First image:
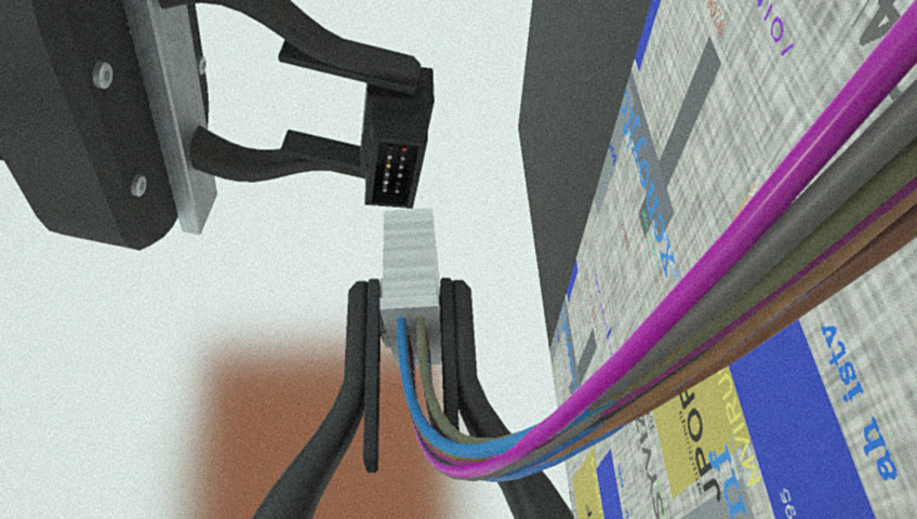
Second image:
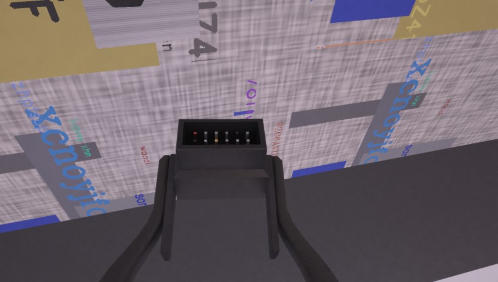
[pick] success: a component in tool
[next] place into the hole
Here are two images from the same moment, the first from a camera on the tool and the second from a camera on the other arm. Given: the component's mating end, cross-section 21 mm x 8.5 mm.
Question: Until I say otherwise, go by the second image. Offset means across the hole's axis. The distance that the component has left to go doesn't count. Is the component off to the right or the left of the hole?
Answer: It's off to the left.
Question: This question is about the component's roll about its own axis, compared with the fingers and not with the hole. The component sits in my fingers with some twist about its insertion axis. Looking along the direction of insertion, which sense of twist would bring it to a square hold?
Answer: Clockwise
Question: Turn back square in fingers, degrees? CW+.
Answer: +5.1°
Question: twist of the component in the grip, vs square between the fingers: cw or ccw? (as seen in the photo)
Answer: ccw
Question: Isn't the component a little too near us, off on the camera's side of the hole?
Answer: No
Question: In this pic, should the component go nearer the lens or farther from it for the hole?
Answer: Nearer
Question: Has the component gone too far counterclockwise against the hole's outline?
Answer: Yes
